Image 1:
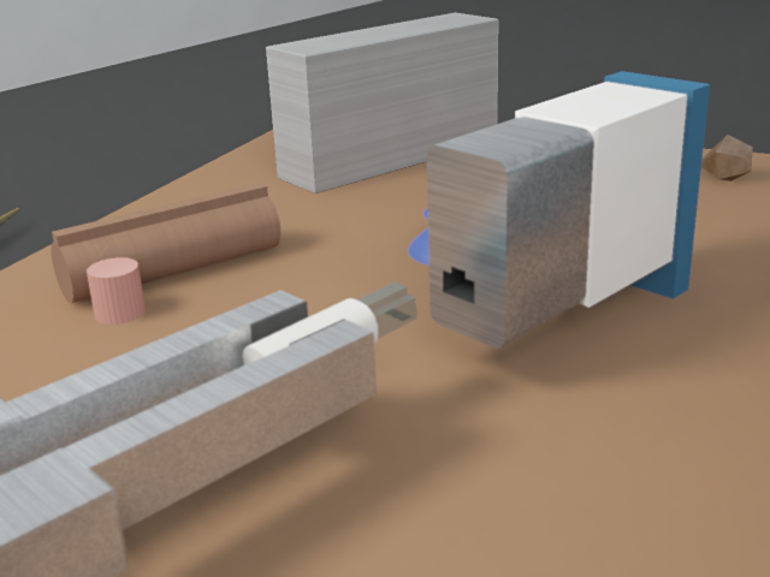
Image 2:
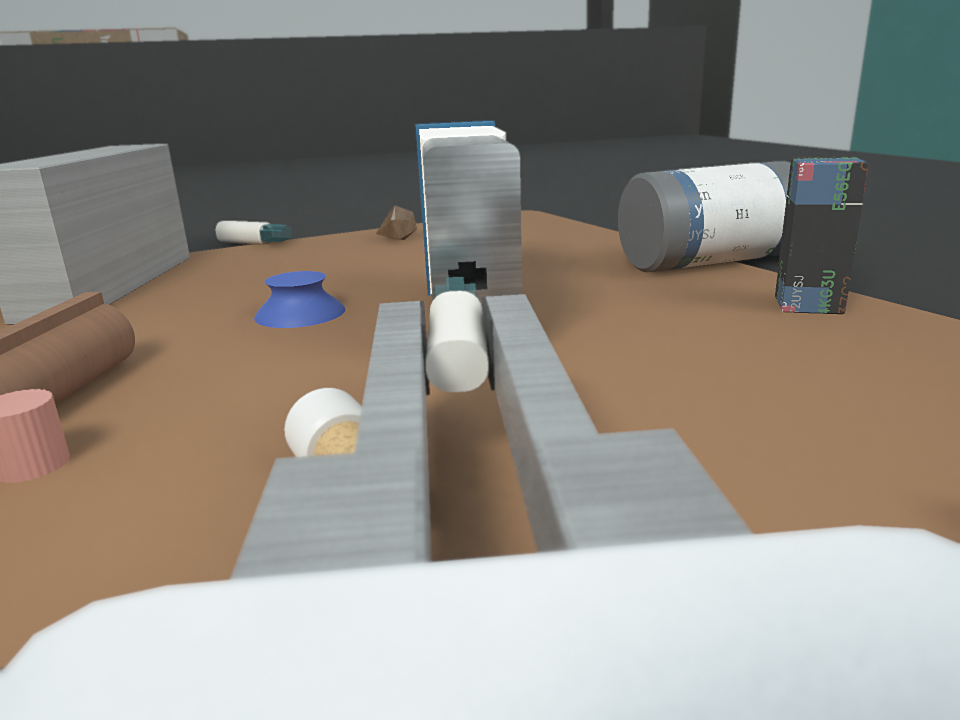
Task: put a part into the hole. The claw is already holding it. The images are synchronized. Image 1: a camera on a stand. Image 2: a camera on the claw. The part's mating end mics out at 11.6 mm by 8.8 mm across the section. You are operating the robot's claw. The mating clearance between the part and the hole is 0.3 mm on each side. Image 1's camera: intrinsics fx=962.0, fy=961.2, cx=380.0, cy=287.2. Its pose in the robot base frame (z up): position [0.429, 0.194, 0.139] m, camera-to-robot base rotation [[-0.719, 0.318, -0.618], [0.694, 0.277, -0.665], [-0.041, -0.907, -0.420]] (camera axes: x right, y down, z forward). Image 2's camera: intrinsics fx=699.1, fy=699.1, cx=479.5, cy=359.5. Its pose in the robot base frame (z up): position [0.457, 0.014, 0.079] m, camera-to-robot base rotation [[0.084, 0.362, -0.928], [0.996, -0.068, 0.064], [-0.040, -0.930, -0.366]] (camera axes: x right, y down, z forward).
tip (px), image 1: [402, 301]
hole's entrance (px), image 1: [458, 286]
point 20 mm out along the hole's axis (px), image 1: [409, 310]
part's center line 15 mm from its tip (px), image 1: [361, 321]
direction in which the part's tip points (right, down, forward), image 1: [0.75, -0.36, 0.56]
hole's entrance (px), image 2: [467, 279]
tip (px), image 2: [455, 294]
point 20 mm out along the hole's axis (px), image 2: [472, 297]
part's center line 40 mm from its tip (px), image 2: [456, 350]
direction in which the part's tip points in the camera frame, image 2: [-0.04, -0.42, 0.91]
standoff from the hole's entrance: 18 mm
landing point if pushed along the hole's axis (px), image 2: [452, 279]
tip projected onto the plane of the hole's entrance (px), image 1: [446, 281]
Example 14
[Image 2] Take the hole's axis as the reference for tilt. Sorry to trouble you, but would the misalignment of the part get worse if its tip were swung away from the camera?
No
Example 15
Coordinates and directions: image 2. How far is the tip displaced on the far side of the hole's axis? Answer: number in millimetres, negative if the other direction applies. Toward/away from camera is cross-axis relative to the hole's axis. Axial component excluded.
-1
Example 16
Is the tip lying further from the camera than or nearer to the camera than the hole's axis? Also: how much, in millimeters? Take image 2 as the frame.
nearer, 1 mm
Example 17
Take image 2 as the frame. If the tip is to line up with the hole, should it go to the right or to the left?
right
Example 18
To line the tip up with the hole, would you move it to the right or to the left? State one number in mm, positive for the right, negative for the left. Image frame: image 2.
5
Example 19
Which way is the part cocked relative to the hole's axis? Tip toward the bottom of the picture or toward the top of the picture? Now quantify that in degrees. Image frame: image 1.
up, 1°
